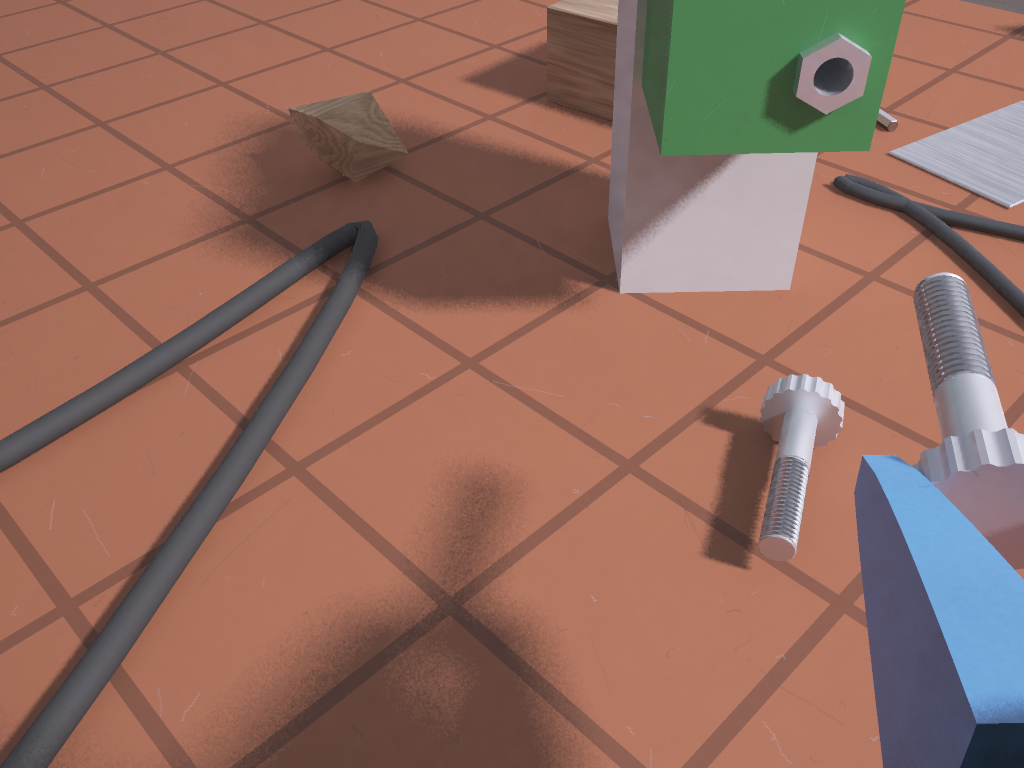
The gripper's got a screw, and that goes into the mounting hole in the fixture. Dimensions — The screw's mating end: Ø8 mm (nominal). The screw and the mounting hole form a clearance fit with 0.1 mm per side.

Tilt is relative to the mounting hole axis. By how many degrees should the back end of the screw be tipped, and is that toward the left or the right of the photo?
12°, toward the right.
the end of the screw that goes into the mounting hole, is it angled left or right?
right
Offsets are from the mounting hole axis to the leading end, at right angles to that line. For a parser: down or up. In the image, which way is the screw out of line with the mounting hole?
down
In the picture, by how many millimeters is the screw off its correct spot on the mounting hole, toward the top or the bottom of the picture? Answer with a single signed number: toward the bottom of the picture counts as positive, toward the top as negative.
+7 mm
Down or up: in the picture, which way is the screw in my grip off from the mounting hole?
down
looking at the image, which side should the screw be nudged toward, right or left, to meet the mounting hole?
right
